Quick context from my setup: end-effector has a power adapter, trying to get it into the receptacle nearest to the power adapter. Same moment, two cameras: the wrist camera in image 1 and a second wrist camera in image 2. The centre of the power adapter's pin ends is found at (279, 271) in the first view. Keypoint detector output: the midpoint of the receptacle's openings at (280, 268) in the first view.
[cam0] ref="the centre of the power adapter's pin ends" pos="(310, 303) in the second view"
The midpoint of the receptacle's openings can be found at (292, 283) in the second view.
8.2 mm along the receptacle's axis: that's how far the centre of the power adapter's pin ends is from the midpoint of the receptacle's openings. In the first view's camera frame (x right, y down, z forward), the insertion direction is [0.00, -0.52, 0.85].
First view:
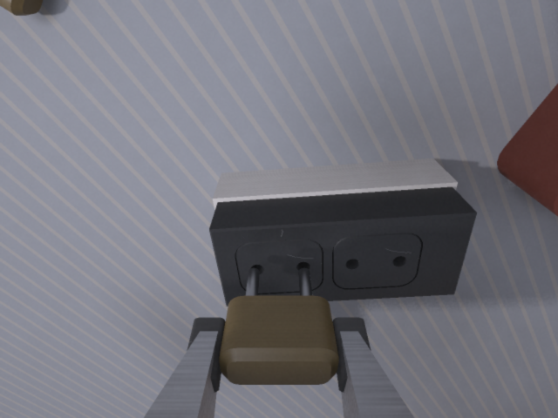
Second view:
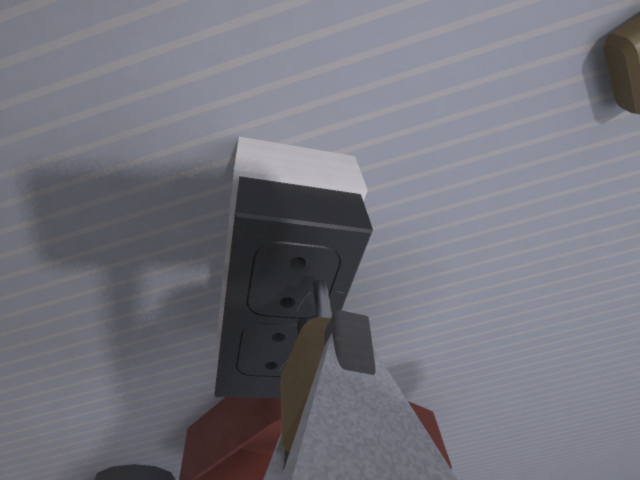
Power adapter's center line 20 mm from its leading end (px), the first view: (279, 312)
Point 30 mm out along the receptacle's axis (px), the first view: (280, 328)
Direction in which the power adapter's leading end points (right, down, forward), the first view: [0.00, -0.52, 0.85]
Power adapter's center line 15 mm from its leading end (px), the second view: (315, 341)
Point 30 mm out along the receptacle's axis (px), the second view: (297, 361)
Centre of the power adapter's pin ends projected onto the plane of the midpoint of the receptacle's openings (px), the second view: (308, 285)
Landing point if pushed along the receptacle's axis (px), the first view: (279, 257)
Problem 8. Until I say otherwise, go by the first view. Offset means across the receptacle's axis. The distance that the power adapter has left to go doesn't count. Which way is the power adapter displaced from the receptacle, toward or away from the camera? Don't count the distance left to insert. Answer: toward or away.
toward
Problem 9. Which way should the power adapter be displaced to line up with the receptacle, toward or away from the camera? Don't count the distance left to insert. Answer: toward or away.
away
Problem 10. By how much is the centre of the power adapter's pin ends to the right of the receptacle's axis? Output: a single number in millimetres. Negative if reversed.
-0.5
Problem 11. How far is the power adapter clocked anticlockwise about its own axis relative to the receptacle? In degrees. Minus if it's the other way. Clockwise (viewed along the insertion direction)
-4
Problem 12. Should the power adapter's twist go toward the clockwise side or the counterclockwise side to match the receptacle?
counterclockwise
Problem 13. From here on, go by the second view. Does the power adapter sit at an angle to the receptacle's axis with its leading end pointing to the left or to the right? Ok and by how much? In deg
0 degrees
